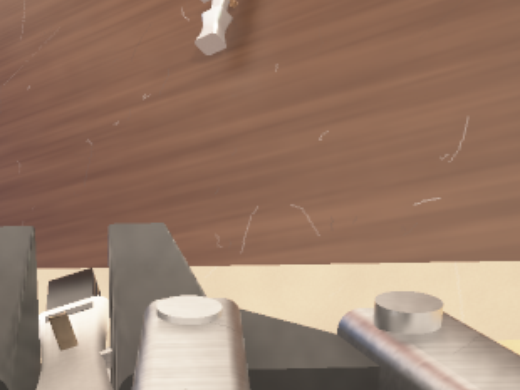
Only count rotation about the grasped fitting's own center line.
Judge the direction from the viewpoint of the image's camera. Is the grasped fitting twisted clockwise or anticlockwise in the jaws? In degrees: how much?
anticlockwise, 17°
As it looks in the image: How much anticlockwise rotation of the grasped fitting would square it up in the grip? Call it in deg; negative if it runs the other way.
-17
